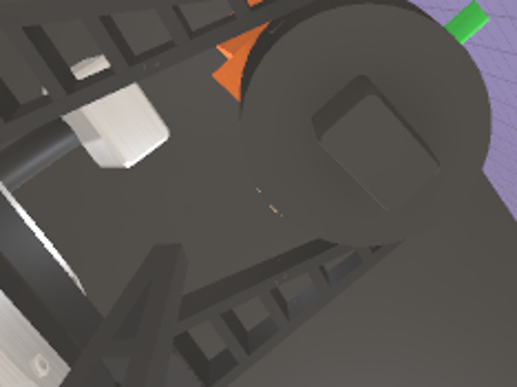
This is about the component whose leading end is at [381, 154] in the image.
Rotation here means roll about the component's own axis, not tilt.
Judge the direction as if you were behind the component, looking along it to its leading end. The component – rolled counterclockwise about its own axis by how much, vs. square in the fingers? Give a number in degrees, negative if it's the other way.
-17.6
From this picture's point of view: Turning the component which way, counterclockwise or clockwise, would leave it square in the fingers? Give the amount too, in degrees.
Clockwise, 17.6°
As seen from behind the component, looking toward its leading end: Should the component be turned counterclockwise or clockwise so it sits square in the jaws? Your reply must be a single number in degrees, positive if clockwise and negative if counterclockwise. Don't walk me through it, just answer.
-17.6
